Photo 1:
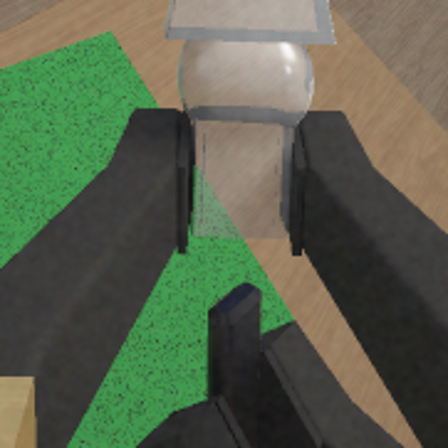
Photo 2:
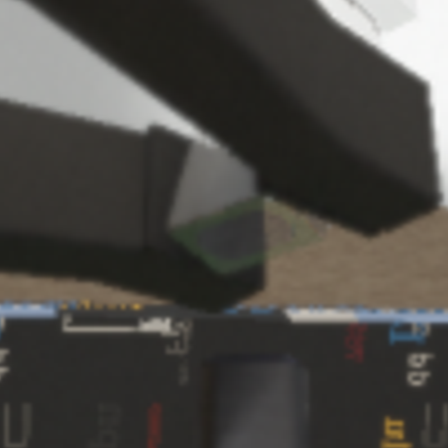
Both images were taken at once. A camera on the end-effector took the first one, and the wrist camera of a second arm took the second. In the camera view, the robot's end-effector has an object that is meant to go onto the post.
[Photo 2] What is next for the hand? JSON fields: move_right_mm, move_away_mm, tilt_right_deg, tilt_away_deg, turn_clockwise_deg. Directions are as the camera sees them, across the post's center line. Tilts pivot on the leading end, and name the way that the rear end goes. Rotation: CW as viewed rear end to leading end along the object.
{"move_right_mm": 0.4, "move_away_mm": 0.2, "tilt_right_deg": -12, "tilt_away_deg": -8, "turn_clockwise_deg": -45}
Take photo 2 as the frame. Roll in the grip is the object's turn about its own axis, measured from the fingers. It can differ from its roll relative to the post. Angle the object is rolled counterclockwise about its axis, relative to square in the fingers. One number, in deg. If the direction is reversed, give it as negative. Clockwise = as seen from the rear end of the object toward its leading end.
6
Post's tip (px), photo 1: [235, 297]
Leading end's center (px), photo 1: [236, 227]
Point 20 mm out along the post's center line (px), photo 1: [238, 187]
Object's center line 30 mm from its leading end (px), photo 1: [246, 37]
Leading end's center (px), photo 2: [244, 236]
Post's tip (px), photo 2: [250, 359]
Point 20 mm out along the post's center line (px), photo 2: [247, 179]
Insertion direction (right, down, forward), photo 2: [0.01, 0.83, -0.56]
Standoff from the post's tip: 13 mm
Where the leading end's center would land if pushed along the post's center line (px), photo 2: [246, 358]
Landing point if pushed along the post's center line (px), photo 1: [235, 299]
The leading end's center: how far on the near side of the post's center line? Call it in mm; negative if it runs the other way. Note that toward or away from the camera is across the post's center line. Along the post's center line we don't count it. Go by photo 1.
0
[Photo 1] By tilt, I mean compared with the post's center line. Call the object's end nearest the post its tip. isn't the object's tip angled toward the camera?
yes
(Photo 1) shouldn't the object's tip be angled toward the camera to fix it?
no
